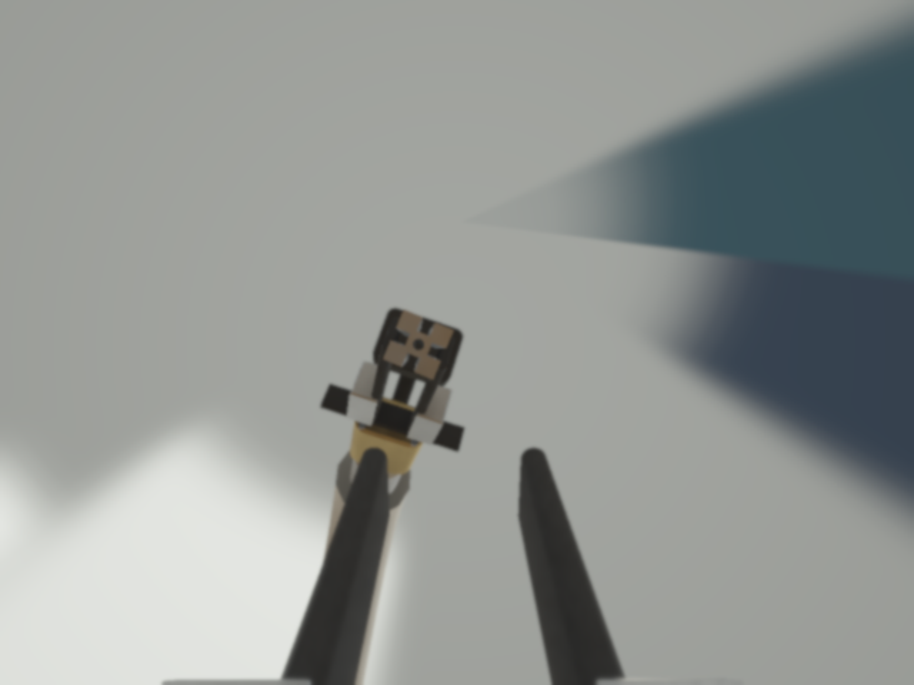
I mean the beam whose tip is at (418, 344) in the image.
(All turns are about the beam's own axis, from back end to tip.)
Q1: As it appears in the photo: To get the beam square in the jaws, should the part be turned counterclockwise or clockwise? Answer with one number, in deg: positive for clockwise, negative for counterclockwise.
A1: -4.0

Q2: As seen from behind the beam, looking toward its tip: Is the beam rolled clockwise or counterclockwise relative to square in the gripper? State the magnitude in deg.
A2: Counterclockwise, 4.0 degrees
